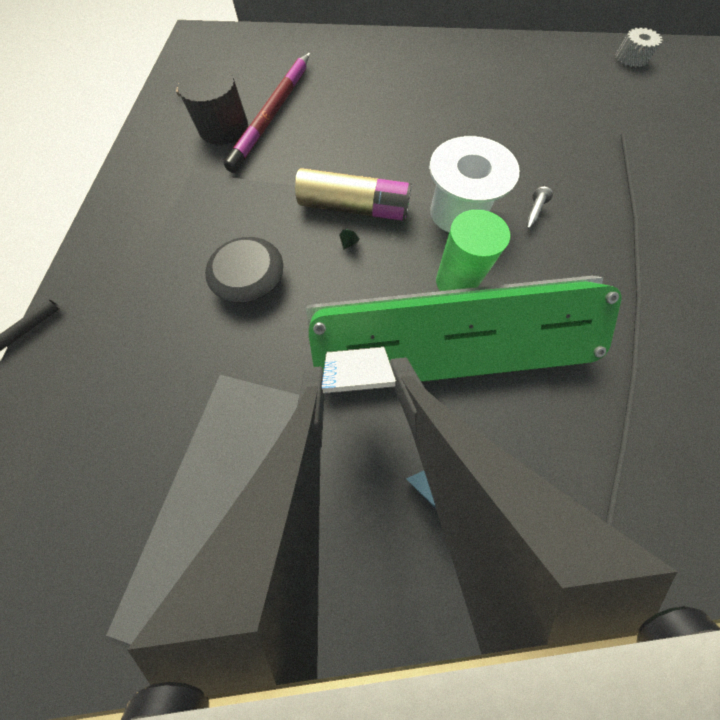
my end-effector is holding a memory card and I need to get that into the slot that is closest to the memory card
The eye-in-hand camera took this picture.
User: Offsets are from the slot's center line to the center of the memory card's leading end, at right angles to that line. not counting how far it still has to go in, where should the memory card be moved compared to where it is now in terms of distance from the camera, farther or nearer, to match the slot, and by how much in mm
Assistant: farther, 3.5 mm
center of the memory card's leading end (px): (355, 352)
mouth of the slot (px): (373, 345)
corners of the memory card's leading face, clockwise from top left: (326, 352), (383, 347), (384, 351), (327, 357)
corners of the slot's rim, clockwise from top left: (346, 345), (399, 339), (399, 345), (347, 350)
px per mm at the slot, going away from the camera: 2.0
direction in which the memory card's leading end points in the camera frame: [-0.05, -0.38, 0.92]
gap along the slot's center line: 12.5 mm
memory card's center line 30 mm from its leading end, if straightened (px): (360, 384)
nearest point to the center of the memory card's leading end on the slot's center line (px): (376, 355)
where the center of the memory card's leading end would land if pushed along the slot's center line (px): (354, 342)
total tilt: 1°
